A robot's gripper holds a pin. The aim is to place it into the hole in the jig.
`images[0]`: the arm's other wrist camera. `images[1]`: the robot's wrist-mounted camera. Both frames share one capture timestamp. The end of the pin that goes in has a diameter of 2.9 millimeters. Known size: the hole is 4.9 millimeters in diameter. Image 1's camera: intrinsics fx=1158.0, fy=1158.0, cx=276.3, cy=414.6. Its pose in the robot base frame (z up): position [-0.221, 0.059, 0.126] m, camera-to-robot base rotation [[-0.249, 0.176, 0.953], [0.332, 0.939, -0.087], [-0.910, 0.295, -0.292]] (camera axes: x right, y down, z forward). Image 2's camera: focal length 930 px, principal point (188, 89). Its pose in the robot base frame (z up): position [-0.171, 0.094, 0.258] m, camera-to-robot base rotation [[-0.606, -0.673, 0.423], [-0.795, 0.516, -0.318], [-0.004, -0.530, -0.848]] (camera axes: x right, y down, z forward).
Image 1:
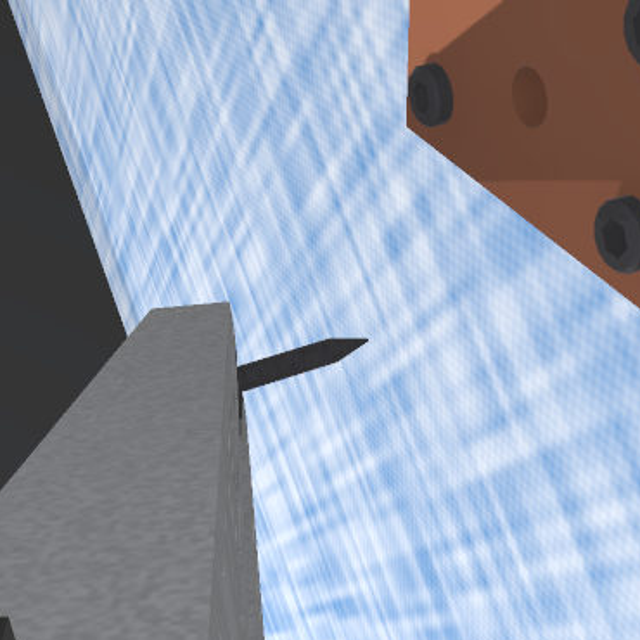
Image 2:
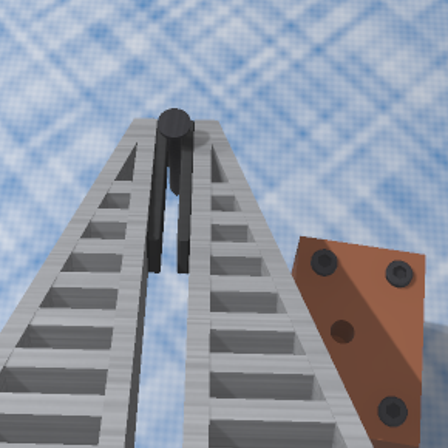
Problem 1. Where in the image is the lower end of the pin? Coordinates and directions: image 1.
(367, 339)
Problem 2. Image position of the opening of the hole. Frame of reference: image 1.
(529, 97)
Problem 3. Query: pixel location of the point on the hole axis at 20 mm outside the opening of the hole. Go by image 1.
(301, 155)
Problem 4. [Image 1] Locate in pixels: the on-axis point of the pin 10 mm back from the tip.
(288, 364)
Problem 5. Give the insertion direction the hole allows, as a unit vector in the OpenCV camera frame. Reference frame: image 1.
[0.91, -0.29, 0.29]
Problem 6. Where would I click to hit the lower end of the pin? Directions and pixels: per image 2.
(176, 195)
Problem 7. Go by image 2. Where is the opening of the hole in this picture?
(342, 331)
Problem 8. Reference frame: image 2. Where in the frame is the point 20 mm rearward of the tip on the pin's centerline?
(175, 151)
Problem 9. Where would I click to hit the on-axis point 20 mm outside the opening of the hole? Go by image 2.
(357, 298)
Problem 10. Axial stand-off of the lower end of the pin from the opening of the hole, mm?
1.9 mm
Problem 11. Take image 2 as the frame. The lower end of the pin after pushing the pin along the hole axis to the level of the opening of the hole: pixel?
(176, 199)
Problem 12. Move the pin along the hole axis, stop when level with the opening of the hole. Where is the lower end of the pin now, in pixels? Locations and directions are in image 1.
(382, 335)
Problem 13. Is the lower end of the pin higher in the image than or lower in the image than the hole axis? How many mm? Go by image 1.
17.5 mm lower
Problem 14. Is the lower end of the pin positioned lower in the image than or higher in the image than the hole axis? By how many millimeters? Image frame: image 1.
17.5 mm lower
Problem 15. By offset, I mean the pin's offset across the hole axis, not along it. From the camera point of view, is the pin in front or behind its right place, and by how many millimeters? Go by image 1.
Behind, 41.1 mm
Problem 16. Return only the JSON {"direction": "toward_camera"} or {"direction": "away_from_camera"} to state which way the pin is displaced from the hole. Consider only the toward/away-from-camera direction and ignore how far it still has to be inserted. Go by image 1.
{"direction": "away_from_camera"}
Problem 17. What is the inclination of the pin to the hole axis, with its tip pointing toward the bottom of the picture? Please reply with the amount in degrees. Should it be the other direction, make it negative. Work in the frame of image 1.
0
